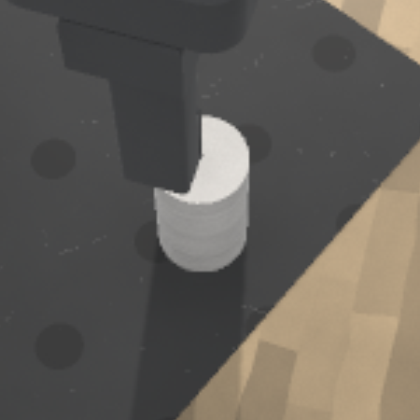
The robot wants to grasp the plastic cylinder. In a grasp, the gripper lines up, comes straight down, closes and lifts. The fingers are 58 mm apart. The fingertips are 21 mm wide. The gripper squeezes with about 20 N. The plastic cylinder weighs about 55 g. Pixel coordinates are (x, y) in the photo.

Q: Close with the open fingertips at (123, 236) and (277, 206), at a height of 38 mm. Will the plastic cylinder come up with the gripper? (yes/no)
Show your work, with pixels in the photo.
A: Way in: clear.
The fingers overlap it by 25 mm from their tips.
Width at the pads: 34 mm
Once gripped, the pads press on it about 10° from head-on.
Weight: about 55 g
Center of mass: (201, 197), 11 mm horizontally from the middle of where it's gripped
The pads can hold that.
Answer: yes
